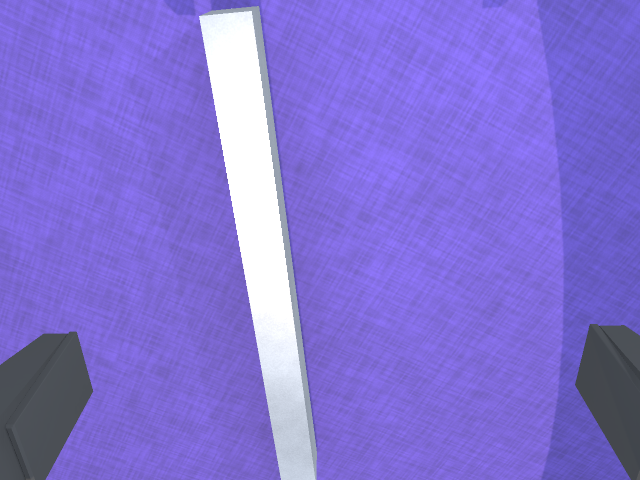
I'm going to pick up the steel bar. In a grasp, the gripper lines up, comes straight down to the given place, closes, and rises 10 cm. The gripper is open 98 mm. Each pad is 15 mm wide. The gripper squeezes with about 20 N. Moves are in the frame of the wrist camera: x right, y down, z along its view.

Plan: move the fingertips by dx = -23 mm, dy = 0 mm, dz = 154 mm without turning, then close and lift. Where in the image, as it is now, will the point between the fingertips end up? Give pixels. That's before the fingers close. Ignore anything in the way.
(277, 288)

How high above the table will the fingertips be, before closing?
7 mm

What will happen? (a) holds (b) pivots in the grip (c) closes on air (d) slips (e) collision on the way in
a
